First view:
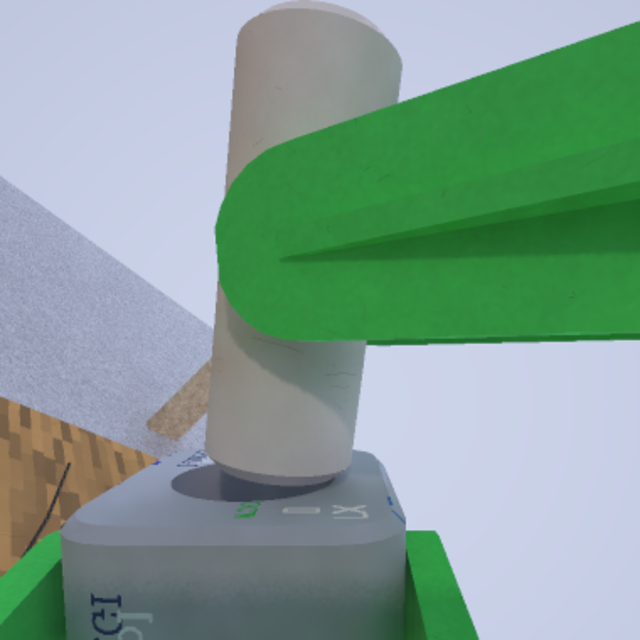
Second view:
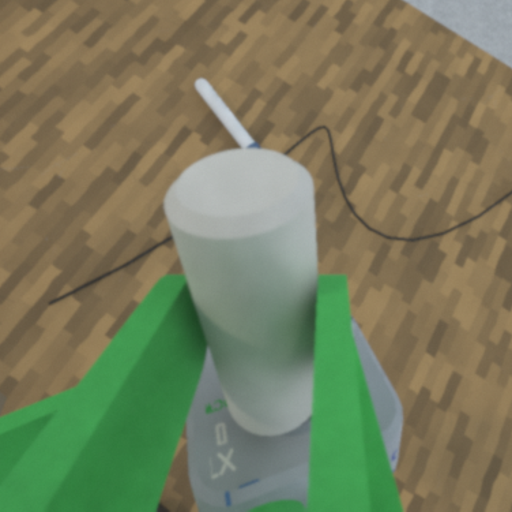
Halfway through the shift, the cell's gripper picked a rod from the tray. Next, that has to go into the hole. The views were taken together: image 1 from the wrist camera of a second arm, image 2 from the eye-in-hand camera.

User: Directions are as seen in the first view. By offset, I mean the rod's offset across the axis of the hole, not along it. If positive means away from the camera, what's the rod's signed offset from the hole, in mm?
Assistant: -3.6 mm
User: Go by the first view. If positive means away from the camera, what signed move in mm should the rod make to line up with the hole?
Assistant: +3.6 mm
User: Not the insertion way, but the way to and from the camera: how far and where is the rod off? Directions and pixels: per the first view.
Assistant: 3.6 mm too close to the camera
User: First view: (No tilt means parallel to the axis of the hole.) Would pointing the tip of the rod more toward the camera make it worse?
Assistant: No
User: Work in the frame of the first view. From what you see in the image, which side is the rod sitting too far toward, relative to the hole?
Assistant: The right
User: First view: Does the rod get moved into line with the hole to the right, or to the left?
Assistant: left
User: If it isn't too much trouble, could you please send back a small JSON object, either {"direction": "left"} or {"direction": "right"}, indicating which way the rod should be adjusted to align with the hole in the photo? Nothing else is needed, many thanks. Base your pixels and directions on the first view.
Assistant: {"direction": "left"}
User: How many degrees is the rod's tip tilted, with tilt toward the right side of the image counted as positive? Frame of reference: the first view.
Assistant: -6°
